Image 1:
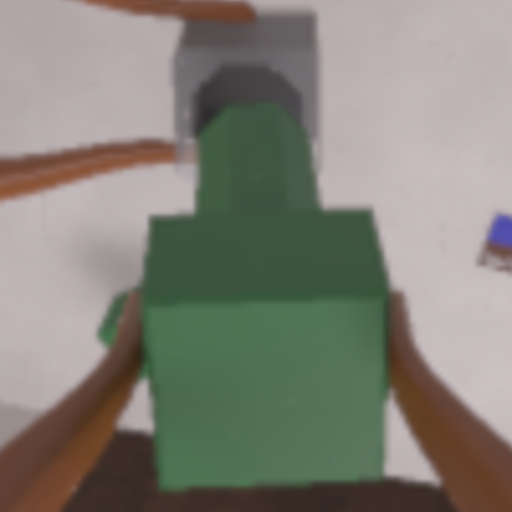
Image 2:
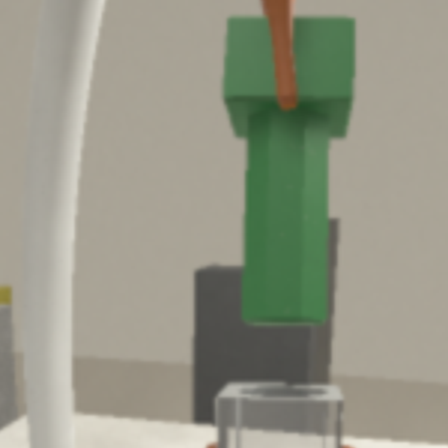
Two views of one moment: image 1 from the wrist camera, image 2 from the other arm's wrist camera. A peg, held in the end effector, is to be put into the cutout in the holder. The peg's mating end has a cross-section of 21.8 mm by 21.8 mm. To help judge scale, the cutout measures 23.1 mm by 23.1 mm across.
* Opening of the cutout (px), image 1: (246,116)
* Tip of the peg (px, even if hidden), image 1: (254,152)
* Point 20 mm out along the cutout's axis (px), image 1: (242,157)
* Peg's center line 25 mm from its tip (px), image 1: (257,210)
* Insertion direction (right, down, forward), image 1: [-0.04, -0.50, 0.87]
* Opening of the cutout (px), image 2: (282,390)
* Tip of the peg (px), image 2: (284,324)
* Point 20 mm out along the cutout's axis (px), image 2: (283,314)
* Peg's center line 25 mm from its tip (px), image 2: (286,230)
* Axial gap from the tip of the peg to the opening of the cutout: 17.5 mm
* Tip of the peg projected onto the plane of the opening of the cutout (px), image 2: (283,389)
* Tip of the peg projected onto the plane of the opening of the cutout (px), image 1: (257,117)
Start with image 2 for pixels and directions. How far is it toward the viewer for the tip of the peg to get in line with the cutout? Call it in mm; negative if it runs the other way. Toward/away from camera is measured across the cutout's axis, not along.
+2.3
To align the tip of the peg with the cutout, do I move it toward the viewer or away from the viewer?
Toward
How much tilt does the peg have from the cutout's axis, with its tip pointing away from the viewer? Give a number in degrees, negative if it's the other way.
-3.5
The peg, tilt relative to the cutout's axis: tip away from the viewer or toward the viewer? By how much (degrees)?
3.5° toward
